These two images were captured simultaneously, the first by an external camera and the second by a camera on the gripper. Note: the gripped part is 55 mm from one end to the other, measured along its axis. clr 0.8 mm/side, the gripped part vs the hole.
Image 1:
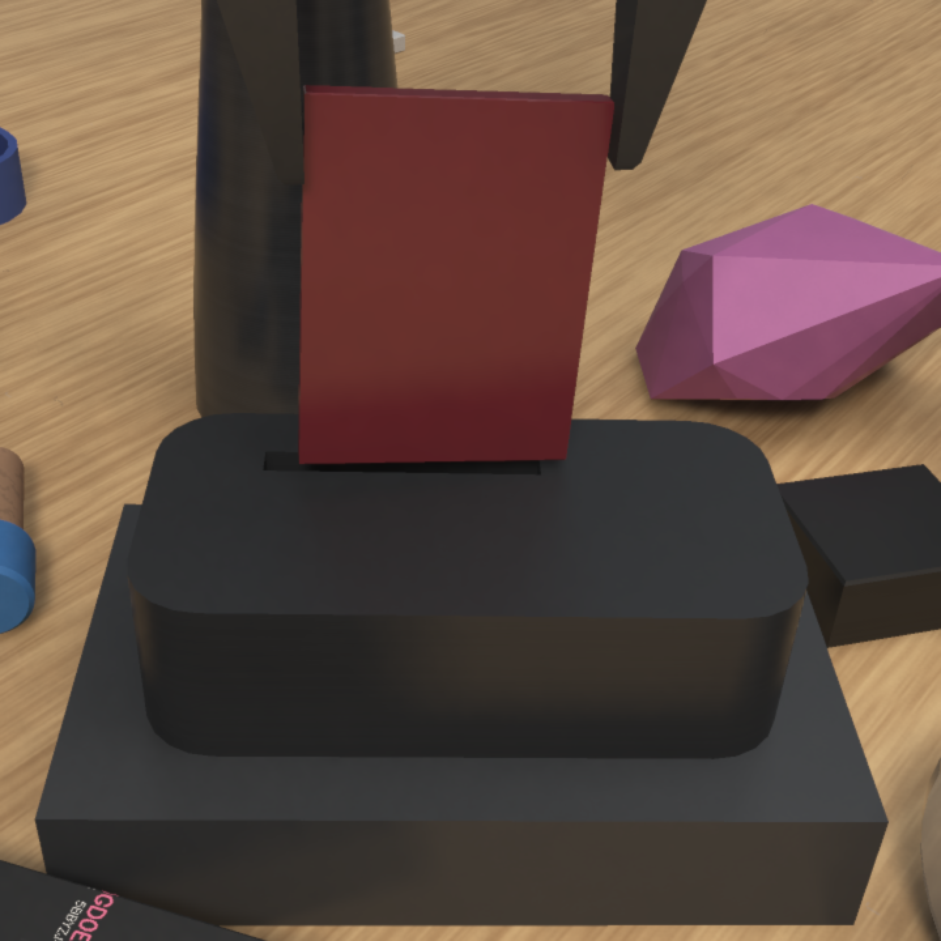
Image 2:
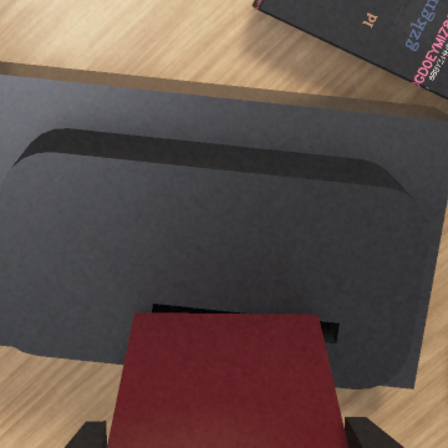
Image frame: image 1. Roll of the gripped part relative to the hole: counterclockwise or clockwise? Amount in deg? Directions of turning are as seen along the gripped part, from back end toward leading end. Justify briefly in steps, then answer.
Across its leading end, its midline runs from x=298, y=458 to x=563, y=454
Matched to the hole, that would run from x=298, y=450 to x=566, y=463
So it's rolled about 7° counterclockwise
Answer: counterclockwise, 7 deg
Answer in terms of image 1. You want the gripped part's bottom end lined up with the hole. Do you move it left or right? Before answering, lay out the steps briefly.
Leading end at x=433, y=456, hole at x=402, y=463
Gap along the axis ≈ 2.2 mm
Pushed straight in, it lands at x=432, y=468
Its miss has a component of 30.2 px right
Scale that way ≈ 6.54 px/mm
Offset = 30.2 / 6.54 = 4.6 mm
Answer: left
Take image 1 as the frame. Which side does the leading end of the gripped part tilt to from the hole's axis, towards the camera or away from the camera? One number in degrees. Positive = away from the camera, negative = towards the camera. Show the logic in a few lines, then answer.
If it were straight, the gripped part would be seen about 55° from end-on
It's seen about 59° from end-on
Its back end leans 59 - 55 = 4° away from the camera, so its leading end points towards the camera
Answer: -4
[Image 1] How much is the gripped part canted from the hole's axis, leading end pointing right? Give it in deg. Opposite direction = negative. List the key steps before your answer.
Leading end at x=433, y=456
50 mm back along its center line: x=457, y=134
If it were straight, that would be at x=443, y=142
The difference has a component of 14.4 px right
At about 7.62 px/mm, that's 14.4 / 7.62 = 1.9 mm
Its back end leans asin(1.9 / 50) = 2° that way, so its leading end points left
Answer: -2
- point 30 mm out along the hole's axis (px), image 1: x=405, y=289
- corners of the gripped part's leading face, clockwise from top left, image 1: x=297, y=452, x=561, y=448, x=565, y=460, x=299, y=464
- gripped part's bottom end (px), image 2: x=225, y=320
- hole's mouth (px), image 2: x=244, y=323
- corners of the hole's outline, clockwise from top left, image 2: x=152, y=303, x=339, y=323, x=336, y=343, x=150, y=324
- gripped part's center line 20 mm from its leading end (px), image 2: x=226, y=365
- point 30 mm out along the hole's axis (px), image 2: x=256, y=386
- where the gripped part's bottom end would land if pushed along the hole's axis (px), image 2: x=225, y=316
